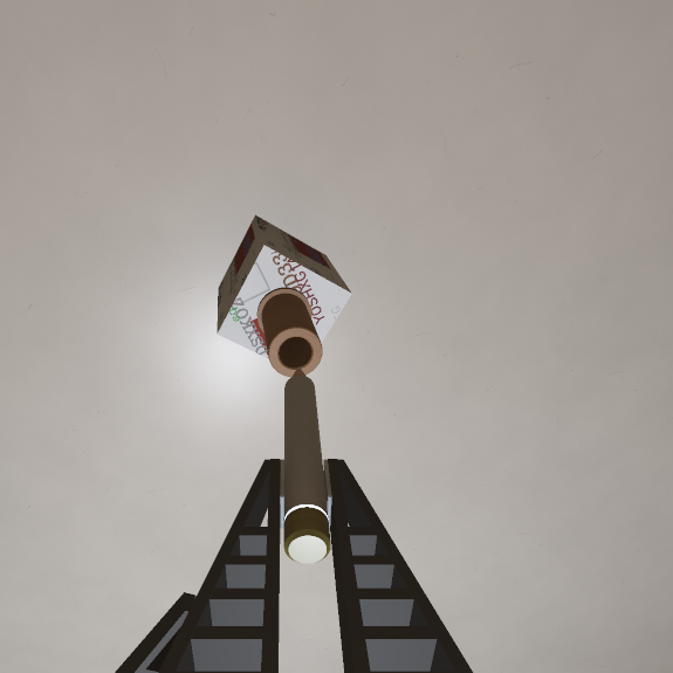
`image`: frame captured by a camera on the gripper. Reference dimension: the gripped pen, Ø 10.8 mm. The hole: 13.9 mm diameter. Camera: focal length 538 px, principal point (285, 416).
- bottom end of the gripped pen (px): (298, 368)
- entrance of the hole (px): (295, 353)
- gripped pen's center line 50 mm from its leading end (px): (302, 439)
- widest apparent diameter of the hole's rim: 34 px
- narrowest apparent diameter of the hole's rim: 31 px
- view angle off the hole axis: 24.5°
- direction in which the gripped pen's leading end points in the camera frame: [0.00, -0.51, 0.86]
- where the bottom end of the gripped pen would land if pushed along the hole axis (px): (293, 351)
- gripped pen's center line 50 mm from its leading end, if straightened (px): (318, 438)
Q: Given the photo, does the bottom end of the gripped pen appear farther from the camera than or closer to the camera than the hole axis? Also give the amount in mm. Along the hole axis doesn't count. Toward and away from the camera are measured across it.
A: closer, 1 mm
